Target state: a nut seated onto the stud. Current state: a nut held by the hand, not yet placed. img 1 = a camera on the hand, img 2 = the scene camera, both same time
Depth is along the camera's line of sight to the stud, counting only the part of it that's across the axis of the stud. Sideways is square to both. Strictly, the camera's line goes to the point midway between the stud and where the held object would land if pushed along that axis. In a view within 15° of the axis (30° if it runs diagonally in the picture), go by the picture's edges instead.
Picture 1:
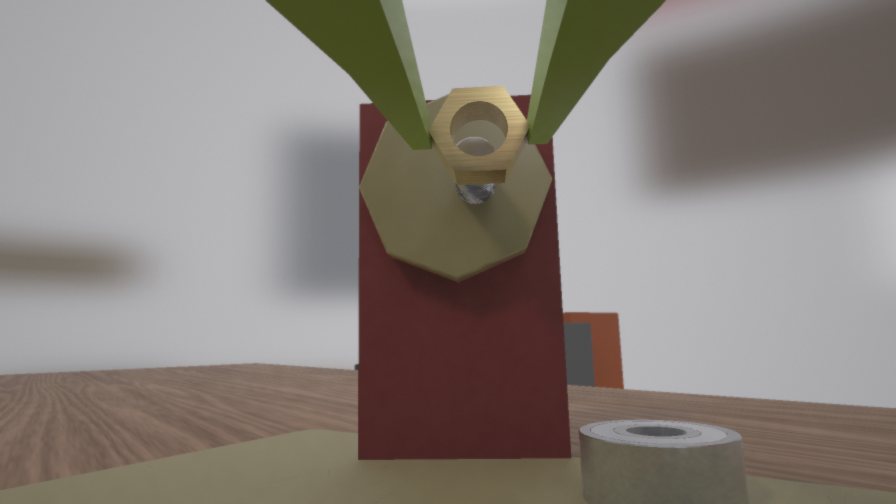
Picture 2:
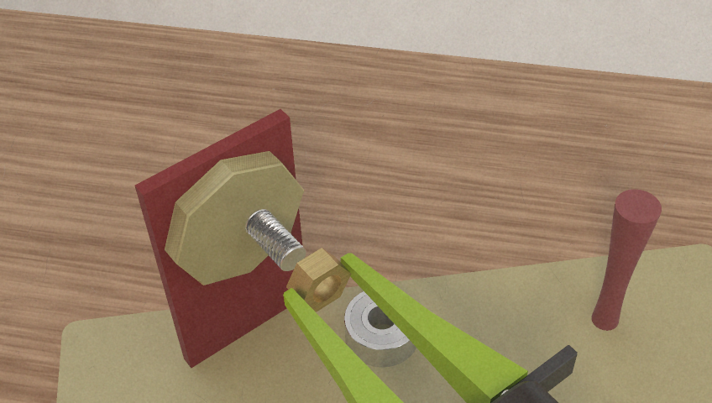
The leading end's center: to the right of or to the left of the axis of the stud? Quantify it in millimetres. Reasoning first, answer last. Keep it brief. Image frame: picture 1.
Leading end at (479, 145), stud at (473, 157)
Gap along the axis ≈ 11.2 mm
Pushed straight on, it lands at (479, 157)
Its miss has a component of 6.2 px to the right
Scale that way ≈ 2.98 px/mm
Offset = 6.2 / 2.98 = 2.1 mm
Answer: 2.1 mm right

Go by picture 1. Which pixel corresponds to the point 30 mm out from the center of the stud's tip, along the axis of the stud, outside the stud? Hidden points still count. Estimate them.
(471, 121)

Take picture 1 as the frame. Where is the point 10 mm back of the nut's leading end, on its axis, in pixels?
(479, 133)

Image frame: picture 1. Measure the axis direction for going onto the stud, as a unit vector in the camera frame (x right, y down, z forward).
[0.07, 0.16, 0.98]

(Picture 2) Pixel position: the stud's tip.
(293, 259)

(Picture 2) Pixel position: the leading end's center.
(310, 271)

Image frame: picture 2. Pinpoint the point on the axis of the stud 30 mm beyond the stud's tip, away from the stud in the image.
(330, 298)

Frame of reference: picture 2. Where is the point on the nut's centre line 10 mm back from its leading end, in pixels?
(322, 284)

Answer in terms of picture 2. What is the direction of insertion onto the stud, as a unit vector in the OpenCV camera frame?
[-0.61, -0.58, 0.54]

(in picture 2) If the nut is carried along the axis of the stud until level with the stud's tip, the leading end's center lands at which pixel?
(297, 257)
